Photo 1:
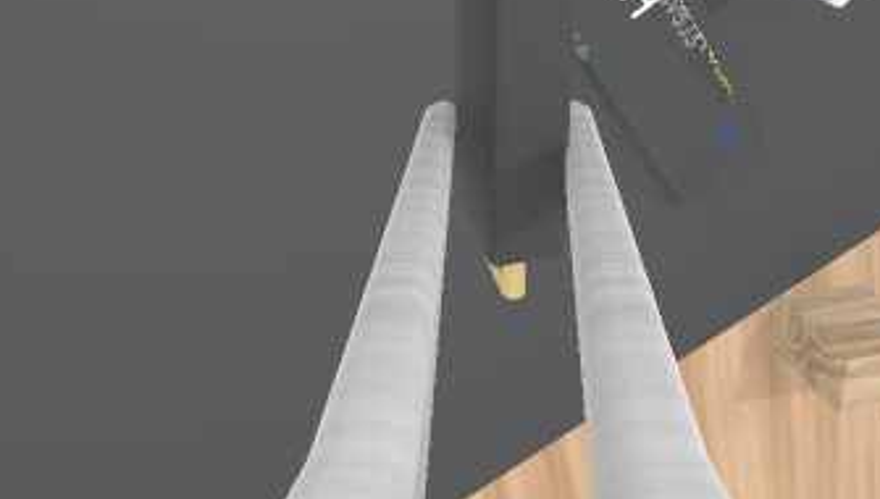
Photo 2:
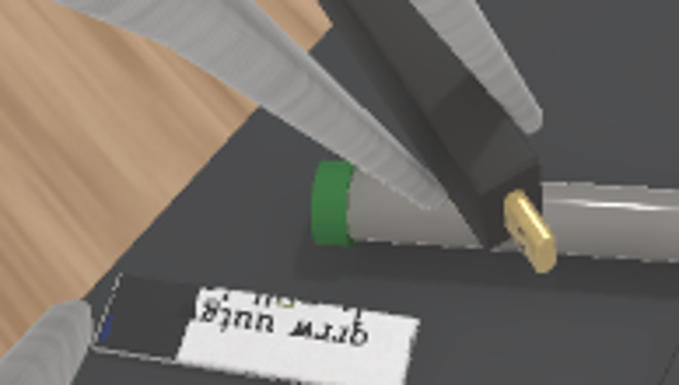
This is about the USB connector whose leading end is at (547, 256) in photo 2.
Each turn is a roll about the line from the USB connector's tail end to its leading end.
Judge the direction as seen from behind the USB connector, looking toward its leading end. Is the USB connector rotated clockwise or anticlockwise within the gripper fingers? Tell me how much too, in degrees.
17° anticlockwise
